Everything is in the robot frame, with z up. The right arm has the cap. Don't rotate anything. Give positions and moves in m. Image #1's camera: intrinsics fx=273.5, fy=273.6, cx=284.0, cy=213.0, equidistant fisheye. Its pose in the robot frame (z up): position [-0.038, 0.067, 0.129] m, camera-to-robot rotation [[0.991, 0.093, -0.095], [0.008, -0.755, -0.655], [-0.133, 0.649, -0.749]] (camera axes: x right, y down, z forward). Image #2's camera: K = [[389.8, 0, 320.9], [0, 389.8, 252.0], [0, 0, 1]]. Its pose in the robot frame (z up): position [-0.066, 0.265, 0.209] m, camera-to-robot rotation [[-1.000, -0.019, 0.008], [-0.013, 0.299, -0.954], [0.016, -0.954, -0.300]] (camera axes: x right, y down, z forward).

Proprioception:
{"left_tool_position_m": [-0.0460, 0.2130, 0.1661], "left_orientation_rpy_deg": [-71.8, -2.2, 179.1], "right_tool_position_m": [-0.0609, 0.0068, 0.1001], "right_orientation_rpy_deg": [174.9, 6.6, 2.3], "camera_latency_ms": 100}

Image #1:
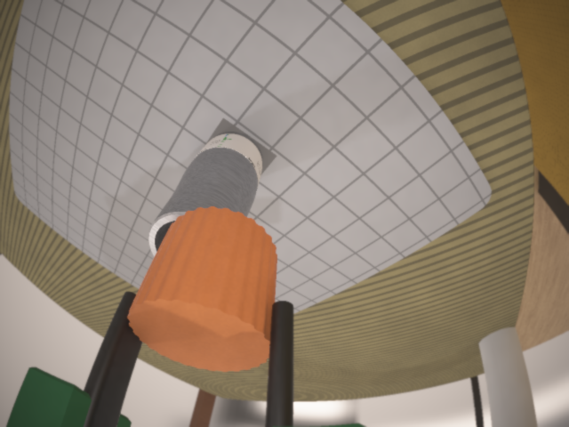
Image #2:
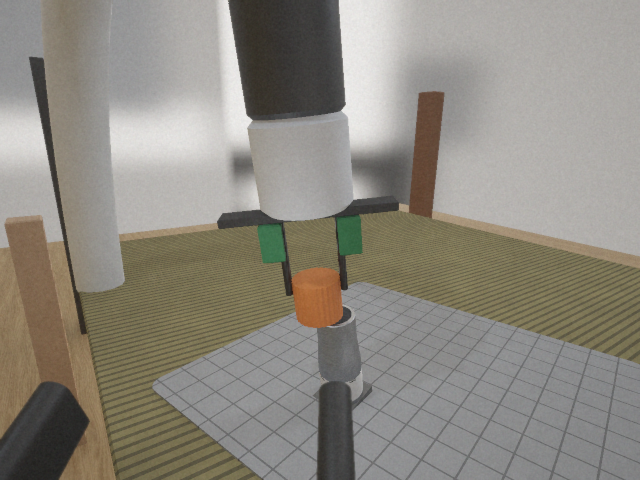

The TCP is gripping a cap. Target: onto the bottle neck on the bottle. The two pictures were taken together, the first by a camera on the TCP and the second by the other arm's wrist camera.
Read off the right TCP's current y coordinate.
0.0068 m
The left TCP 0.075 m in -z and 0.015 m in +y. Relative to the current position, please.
[0.0000, 0.0150, -0.0750]
